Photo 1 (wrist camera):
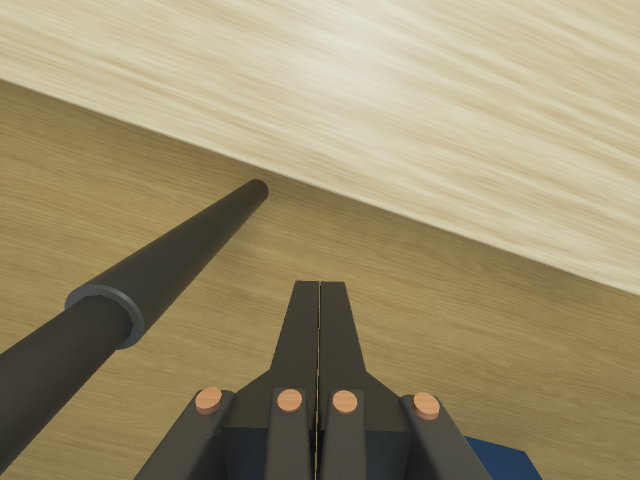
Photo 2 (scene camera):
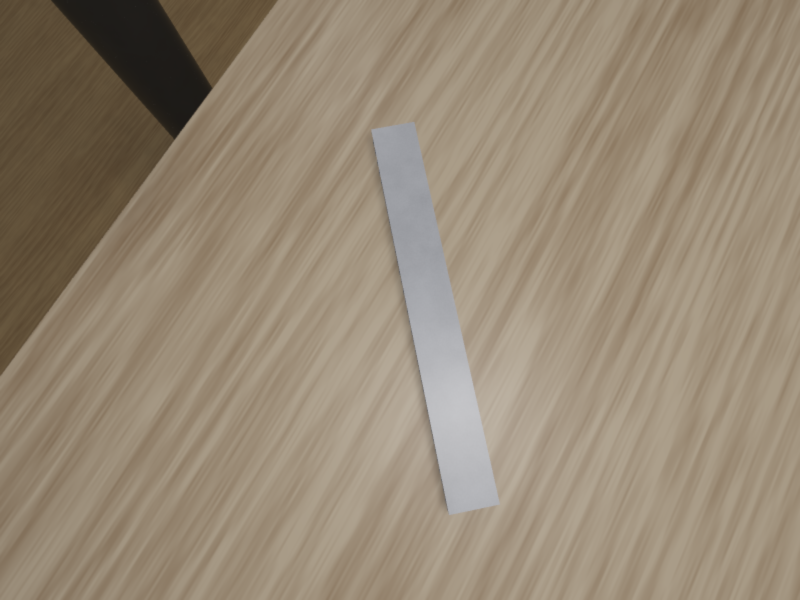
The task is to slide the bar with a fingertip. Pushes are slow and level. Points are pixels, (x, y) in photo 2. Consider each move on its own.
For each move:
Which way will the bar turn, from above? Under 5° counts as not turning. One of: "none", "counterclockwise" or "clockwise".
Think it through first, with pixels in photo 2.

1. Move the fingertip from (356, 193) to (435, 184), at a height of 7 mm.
Center of mass: (429, 302)
Looking along the push, its line passes 89 mm left of the center of mass.
Pushing on the left turns it clockwise.
Answer: clockwise

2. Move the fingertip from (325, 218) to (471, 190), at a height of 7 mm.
Center of mass: (429, 302)
Looking along the push, its line passes 78 mm left of the center of mass.
Pushing on the left turns it clockwise.
Answer: clockwise

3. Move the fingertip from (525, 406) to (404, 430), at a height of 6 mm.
Center of mass: (429, 302)
Looking along the push, its line passes 82 mm left of the center of mass.
Pushing on the left turns it clockwise.
Answer: clockwise

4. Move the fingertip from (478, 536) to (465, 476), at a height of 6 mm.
Center of mass: (429, 302)
The line of the push goes through the center of mass.
That leaves almost no lever to turn it.
Answer: none
